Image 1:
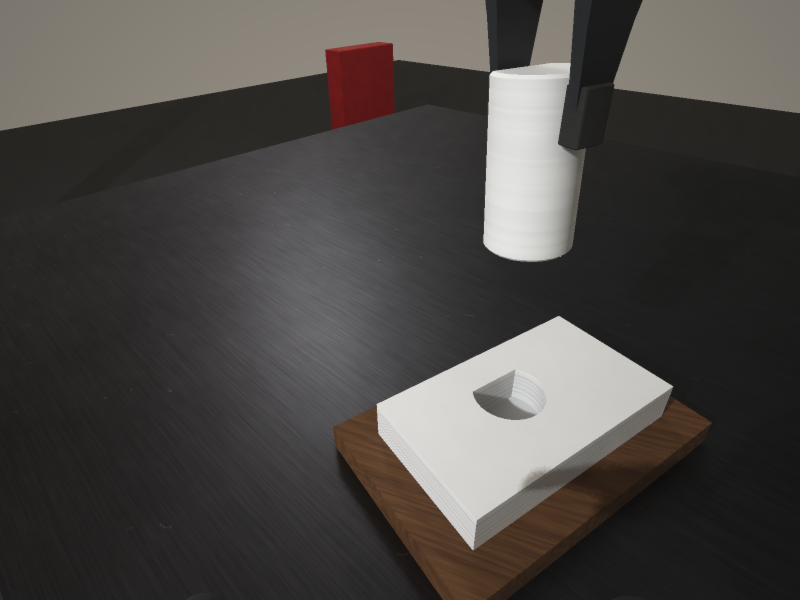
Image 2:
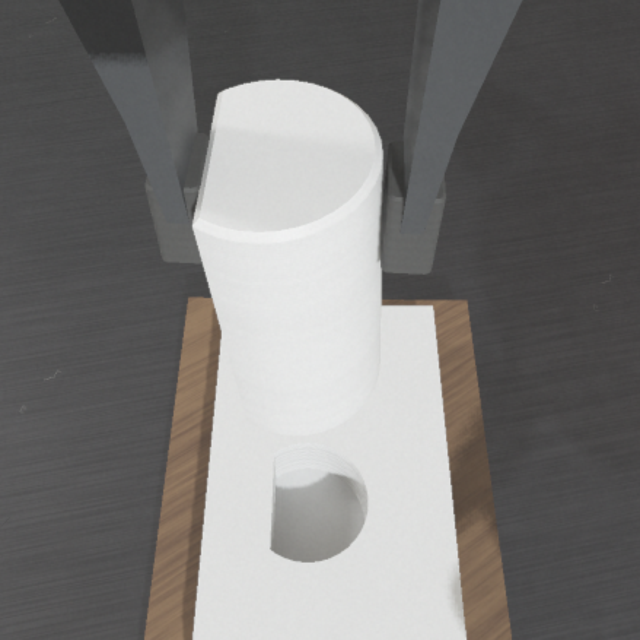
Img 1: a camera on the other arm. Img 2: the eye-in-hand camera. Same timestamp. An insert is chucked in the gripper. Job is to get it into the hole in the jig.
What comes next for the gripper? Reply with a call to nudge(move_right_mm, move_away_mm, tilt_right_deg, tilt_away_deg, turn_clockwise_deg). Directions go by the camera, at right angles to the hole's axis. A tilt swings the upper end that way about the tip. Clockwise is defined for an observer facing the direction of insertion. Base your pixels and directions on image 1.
nudge(1.7, -0.7, 3, -2, -3)
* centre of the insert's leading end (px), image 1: [526, 243]
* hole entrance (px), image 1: [509, 392]
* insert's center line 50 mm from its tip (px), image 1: [537, 121]
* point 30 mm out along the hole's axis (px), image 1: [515, 347]
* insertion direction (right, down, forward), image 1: [0.02, 0.83, 0.56]
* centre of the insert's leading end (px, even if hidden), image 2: [299, 363]
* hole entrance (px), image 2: [307, 500]
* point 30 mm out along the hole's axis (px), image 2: [307, 460]
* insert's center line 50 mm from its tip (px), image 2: [279, 222]
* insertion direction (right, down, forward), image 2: [0.00, 0.62, 0.78]
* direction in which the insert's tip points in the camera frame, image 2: [0.07, 0.62, 0.78]
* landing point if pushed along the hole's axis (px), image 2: [302, 501]
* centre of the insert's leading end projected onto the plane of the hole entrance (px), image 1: [506, 390]
